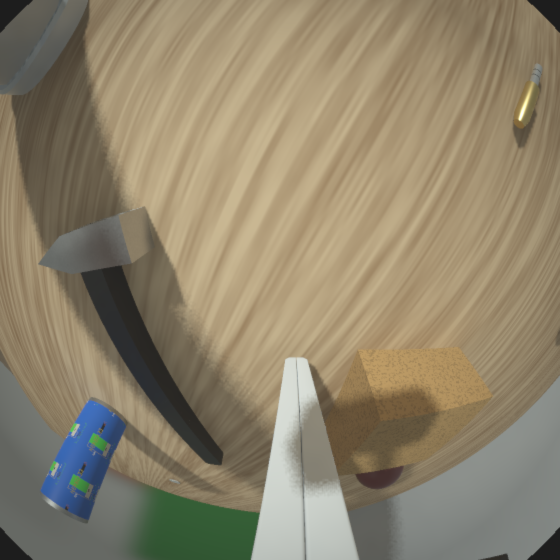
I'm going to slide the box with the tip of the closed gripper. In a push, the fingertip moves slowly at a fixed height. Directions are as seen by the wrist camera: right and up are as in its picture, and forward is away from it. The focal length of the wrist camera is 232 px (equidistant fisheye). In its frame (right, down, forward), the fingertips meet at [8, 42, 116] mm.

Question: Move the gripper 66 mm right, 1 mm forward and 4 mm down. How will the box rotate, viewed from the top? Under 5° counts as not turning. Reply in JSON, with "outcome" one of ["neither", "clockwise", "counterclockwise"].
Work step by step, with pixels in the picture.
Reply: The push goes from [296, 360] to [407, 358].
In the picture, it goes mostly right.
The center of mass is at [400, 417]. Projected to the push's height, it's at [394, 399].
The push's line passes above the center of mass.
Pushing right, above the center of mass, turns it clockwise.
Answer: {"outcome": "clockwise"}
